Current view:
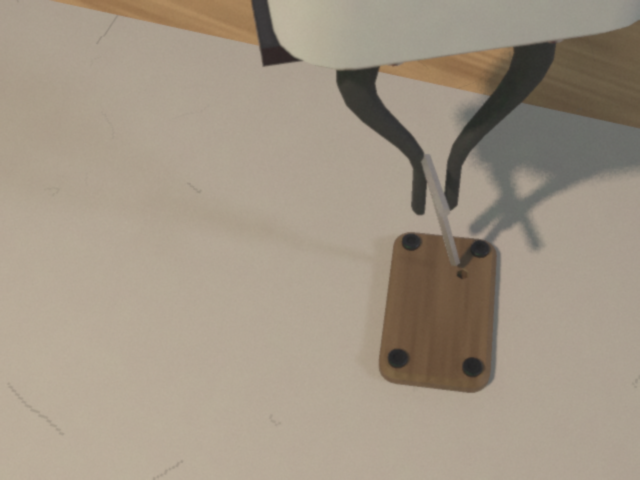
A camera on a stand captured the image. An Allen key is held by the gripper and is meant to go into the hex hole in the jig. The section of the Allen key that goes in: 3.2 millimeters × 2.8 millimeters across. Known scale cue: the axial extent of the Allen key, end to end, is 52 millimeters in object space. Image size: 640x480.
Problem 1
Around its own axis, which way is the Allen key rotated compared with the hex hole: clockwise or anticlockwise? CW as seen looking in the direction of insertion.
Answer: Anticlockwise
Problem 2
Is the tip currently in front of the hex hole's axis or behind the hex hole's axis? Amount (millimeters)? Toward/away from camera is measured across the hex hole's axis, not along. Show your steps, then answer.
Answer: Tip at [454, 262], hex hole at [462, 273]
Gap along the axis ≈ 4.7 mm
Pushed straight in, it lands at [453, 270]
Its miss has a component of 1.9 px away from the viewer
Scale that way ≈ 2.73 px/mm
Offset = 1.9 / 2.73 = 0.7 mm
=> 0.7 mm behind
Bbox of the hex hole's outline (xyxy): [457, 269, 467, 278]
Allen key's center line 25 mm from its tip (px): [442, 215]
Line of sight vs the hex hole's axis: 32°
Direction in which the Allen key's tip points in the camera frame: [0.26, 0.54, 0.80]
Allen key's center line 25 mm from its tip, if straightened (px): [462, 214]
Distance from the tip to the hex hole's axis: 2.9 mm
